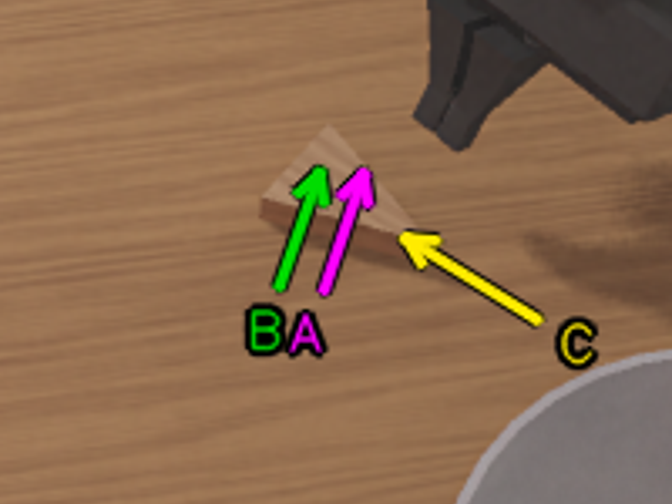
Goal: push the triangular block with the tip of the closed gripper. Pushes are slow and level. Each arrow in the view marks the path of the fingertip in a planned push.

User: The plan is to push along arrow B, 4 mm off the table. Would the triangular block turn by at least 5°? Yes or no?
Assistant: Yes
